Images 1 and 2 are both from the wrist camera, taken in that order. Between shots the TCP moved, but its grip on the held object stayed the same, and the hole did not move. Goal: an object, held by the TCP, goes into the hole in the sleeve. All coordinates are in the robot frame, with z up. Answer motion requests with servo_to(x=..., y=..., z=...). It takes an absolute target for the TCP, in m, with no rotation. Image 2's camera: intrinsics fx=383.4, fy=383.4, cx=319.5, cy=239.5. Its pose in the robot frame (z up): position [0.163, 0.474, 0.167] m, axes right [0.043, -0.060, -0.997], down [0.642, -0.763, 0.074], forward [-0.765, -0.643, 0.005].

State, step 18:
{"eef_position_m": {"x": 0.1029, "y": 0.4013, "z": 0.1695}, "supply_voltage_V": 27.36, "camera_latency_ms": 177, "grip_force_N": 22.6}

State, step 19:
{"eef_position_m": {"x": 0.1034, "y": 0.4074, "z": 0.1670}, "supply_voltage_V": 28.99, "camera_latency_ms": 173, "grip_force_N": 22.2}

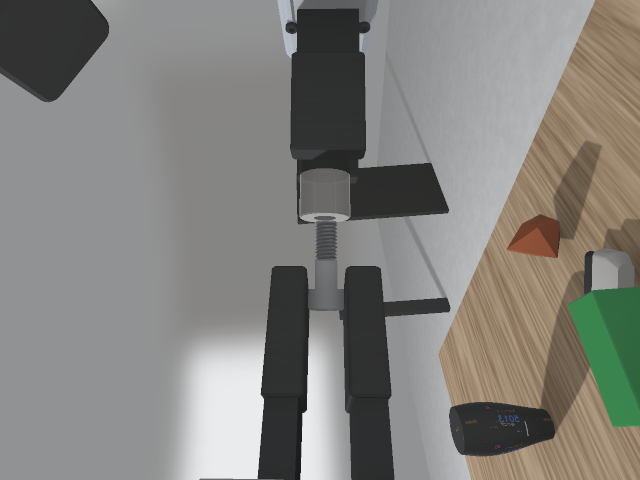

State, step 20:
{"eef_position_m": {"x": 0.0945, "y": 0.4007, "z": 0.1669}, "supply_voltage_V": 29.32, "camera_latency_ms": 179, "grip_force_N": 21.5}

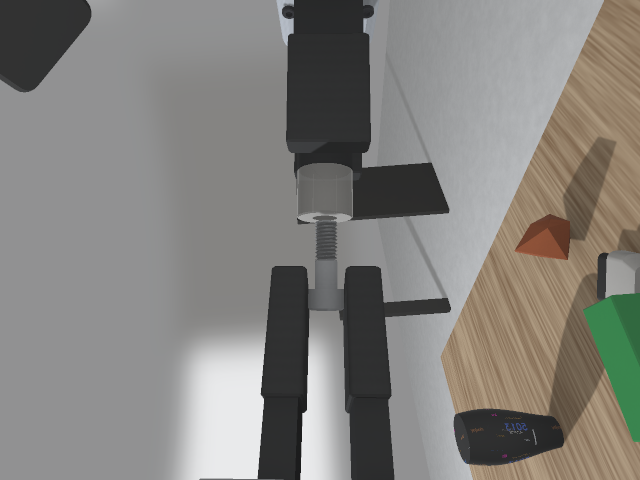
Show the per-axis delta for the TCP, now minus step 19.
{"x": -0.0089, "y": -0.0067, "z": -0.0001}
